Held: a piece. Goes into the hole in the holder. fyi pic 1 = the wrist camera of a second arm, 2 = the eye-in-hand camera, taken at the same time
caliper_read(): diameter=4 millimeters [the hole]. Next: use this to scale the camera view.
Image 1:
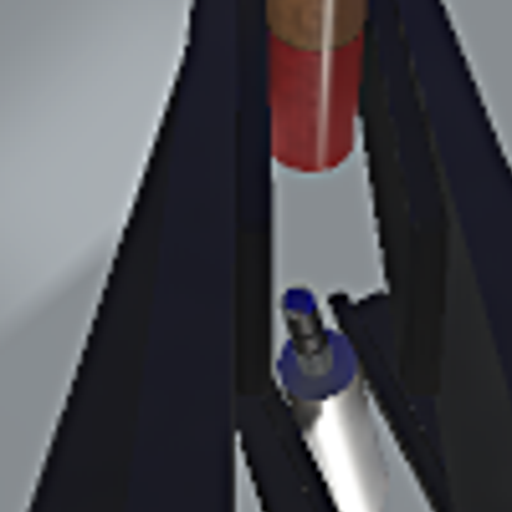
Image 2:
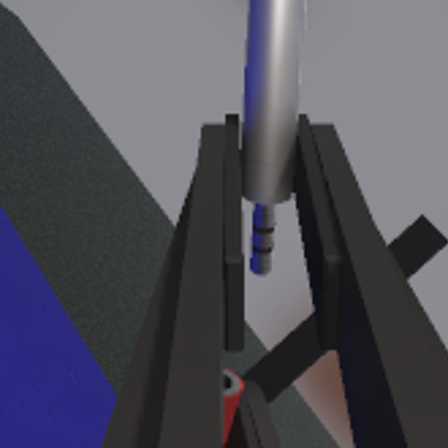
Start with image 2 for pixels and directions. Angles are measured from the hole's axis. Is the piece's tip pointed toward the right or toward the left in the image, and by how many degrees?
Toward the right, 11.1°
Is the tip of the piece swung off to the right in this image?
Yes.
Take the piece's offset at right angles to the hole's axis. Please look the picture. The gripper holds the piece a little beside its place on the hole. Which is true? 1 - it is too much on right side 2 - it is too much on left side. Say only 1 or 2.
1
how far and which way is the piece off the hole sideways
1.2 mm right
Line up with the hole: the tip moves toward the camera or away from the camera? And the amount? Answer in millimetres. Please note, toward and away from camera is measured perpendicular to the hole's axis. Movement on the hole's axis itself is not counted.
away, 0.7 mm
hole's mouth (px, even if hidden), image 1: (309, 136)
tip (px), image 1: (296, 299)
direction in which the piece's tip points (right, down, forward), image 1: [-0.18, -0.63, -0.76]
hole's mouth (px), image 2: (221, 381)
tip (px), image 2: (260, 271)
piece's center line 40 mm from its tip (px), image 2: (275, 28)
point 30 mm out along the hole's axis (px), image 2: (264, 230)
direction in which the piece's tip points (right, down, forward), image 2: [-0.04, 0.94, 0.35]
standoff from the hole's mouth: 23.2 mm
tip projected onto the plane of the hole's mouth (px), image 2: (226, 386)
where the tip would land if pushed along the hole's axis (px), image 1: (303, 148)
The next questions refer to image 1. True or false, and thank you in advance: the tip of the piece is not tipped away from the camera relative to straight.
True
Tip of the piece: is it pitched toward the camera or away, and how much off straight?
Toward, 5.5°
